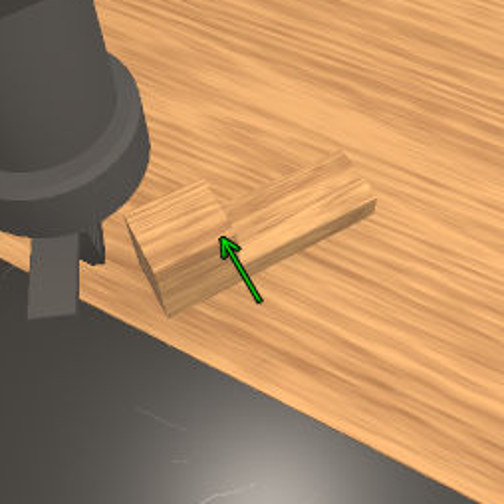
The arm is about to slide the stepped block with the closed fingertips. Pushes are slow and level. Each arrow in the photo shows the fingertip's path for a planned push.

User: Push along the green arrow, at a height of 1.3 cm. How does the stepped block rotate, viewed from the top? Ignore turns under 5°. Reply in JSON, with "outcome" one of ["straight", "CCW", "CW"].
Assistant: {"outcome": "CW"}
